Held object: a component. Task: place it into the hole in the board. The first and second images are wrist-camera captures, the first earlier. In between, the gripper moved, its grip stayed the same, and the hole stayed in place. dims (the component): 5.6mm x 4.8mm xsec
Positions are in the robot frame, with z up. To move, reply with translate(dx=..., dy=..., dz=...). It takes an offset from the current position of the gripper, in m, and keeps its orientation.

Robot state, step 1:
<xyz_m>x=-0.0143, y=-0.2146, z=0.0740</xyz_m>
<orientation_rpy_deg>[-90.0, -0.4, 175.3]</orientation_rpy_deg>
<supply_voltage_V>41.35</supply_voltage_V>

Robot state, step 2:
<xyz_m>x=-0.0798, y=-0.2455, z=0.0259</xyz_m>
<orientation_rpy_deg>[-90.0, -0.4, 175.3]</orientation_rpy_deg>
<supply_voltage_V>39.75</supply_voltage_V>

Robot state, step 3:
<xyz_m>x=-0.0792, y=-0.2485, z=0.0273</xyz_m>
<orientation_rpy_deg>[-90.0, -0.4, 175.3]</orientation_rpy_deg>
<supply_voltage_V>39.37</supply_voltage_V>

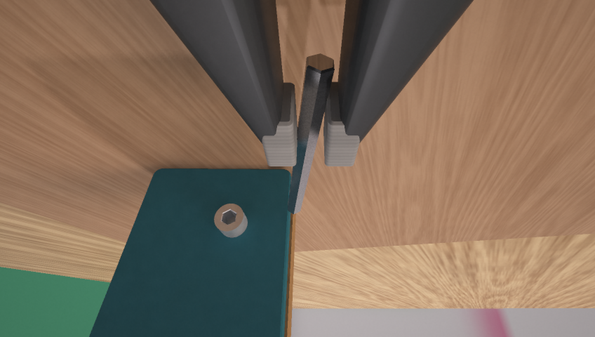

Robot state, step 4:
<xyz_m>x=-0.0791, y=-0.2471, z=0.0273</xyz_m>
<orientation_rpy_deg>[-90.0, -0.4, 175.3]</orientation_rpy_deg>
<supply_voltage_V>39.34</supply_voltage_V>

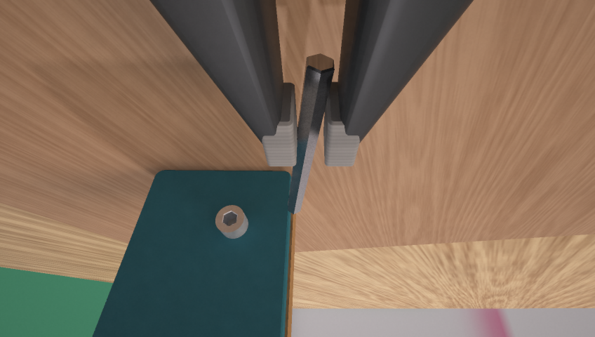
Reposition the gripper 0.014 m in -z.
translate(dx=0.0000, dy=0.0000, dz=-0.0140)
